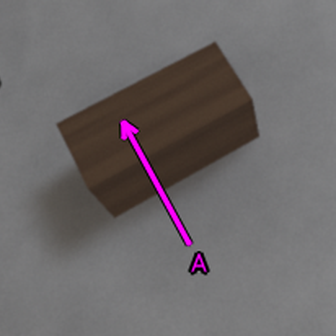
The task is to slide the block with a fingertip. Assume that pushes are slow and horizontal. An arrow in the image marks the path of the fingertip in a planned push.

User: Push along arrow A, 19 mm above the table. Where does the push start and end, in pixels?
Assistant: From (188, 243) to (123, 122)

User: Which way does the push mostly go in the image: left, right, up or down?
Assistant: up

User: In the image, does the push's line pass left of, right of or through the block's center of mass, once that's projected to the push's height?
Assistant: Left of it

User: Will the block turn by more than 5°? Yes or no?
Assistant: Yes
